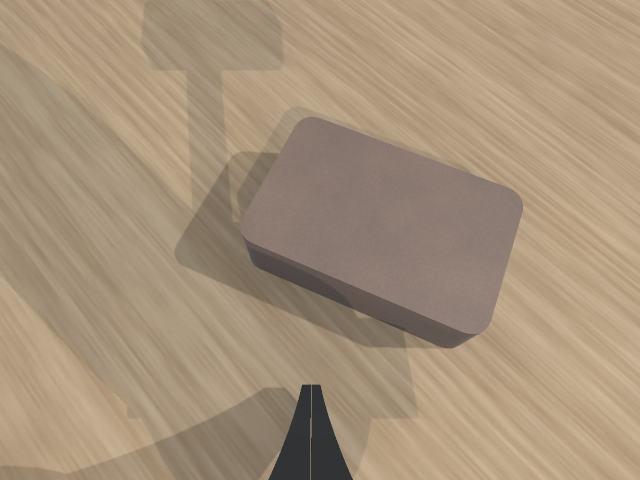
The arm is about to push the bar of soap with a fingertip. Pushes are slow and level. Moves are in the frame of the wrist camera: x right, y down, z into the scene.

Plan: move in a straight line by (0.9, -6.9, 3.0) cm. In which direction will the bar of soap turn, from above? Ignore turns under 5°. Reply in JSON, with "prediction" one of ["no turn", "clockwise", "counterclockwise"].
{"prediction": "clockwise"}
